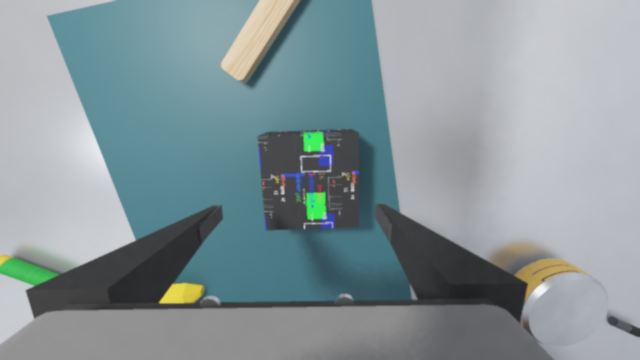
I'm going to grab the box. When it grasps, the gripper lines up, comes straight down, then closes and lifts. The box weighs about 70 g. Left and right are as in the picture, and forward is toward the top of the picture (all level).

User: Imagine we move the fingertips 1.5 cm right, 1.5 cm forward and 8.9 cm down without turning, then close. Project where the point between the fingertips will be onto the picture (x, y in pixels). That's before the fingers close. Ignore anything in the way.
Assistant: [321, 160]

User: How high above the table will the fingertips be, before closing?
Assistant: 1.8 cm

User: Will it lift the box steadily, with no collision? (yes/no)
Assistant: no

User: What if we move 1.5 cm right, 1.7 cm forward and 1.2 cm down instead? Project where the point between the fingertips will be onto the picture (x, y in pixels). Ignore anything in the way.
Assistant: [324, 178]

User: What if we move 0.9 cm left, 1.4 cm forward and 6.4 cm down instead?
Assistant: [292, 167]

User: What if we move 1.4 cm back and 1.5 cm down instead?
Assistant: [300, 222]

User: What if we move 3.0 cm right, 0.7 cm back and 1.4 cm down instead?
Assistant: [347, 213]

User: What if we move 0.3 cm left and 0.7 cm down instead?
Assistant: [294, 207]

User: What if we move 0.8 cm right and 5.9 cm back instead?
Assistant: [313, 297]

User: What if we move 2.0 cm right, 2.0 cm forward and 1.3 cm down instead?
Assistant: [332, 172]

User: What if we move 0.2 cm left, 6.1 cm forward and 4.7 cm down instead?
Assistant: [298, 106]
